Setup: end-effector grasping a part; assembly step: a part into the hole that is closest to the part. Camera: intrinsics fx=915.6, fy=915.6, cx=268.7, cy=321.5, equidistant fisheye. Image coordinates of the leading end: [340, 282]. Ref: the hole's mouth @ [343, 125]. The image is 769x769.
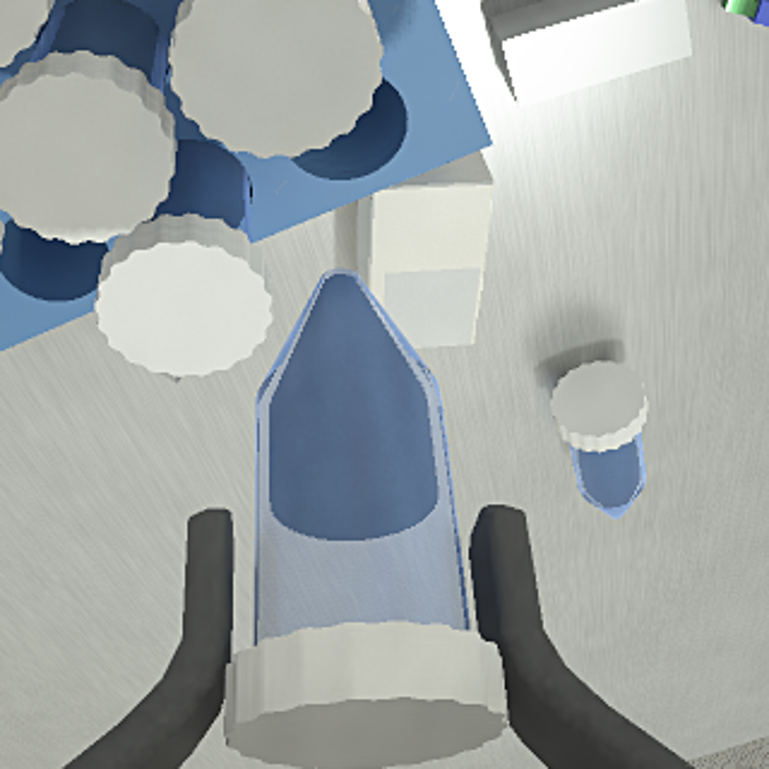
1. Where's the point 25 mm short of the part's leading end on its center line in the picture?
[348, 410]
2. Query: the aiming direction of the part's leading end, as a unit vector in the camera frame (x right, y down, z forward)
[0.00, -0.76, 0.65]
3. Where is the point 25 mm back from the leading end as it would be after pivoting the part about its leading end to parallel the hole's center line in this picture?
[357, 394]
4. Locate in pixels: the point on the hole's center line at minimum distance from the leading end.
[380, 294]
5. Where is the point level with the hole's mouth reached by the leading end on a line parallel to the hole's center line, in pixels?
[312, 115]
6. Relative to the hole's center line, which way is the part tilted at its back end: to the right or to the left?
Left
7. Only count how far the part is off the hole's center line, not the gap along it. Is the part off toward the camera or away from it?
toward
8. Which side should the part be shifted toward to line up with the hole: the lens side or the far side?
the far side
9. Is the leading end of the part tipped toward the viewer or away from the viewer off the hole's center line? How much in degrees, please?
7 degrees toward
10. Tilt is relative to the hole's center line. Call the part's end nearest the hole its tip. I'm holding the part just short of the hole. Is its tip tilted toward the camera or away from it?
Toward the camera.
